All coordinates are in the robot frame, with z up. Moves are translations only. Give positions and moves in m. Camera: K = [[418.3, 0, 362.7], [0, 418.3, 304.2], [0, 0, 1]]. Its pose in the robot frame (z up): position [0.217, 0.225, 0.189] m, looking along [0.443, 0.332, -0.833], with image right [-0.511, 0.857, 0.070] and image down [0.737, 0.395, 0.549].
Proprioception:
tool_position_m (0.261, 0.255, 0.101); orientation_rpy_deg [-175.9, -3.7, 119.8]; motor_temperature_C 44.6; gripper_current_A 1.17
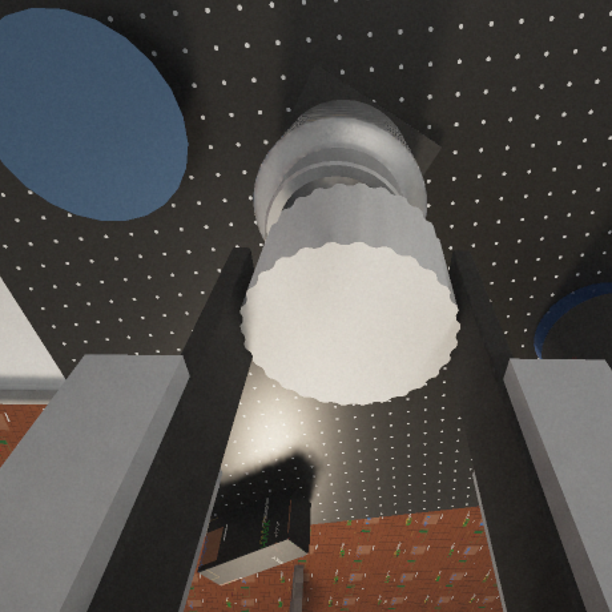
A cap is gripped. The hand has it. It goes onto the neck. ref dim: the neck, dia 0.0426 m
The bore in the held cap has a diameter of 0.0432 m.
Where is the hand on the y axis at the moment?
0.255 m
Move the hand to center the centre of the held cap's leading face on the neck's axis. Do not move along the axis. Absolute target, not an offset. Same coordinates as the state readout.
(0.261, 0.250, 0.101)
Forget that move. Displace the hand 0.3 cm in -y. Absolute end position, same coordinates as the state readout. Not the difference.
(0.261, 0.252, 0.101)
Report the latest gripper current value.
1.17 A
